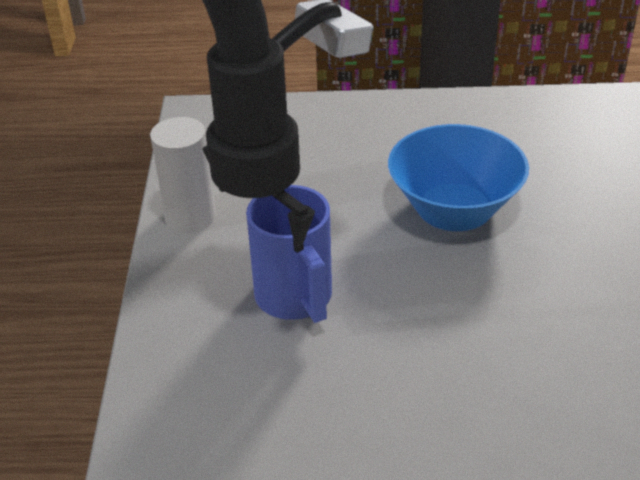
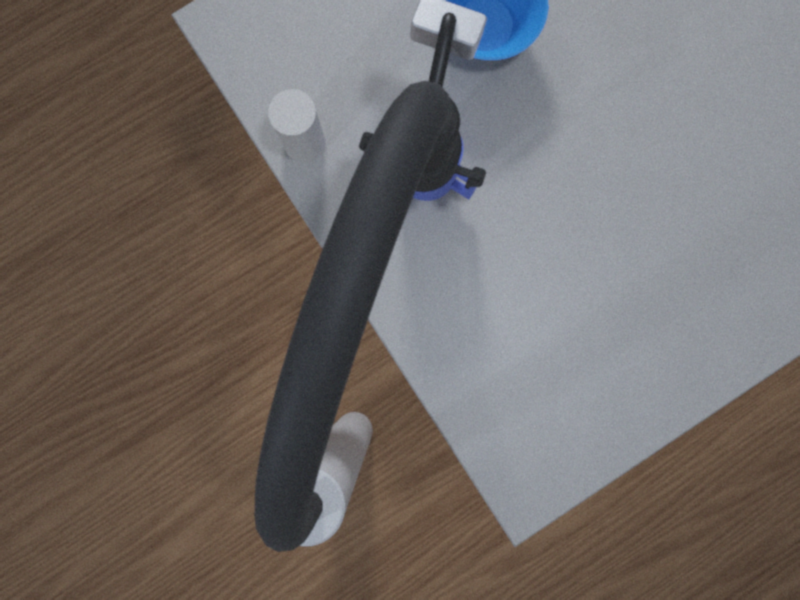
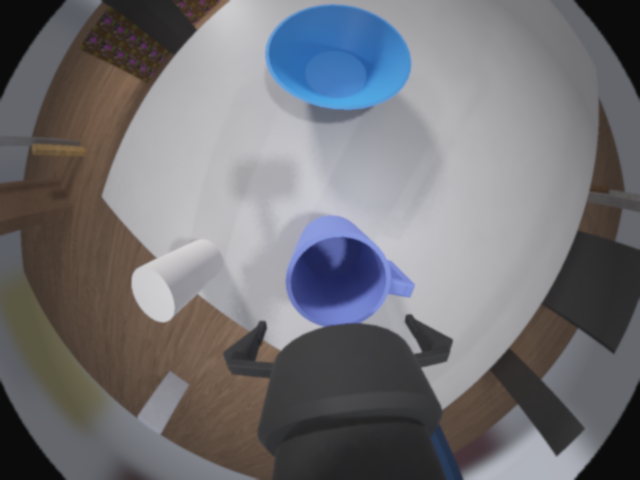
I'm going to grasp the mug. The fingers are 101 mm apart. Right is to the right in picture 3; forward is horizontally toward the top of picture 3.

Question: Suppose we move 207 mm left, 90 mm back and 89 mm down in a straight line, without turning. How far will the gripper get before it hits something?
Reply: All the way
